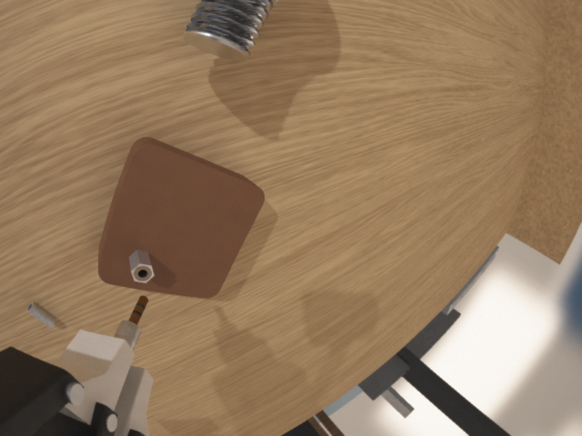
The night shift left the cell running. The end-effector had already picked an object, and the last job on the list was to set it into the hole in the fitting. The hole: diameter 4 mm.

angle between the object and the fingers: 0.0 degrees
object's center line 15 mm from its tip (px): [129, 329]
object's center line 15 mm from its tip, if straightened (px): [152, 327]
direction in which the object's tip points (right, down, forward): [-0.01, -0.51, 0.86]
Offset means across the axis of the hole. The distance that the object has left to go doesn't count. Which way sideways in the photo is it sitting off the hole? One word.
left
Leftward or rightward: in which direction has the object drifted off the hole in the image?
Leftward
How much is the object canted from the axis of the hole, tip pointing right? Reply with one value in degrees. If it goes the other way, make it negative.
+31.8
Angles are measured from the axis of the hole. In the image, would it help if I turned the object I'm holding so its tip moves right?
No
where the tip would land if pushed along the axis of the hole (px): [140, 277]
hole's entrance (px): [142, 273]
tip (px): [144, 298]
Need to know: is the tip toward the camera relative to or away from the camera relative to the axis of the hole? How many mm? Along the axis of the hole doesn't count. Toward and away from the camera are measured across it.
away, 1.5 mm
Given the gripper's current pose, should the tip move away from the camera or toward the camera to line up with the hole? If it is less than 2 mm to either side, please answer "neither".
neither
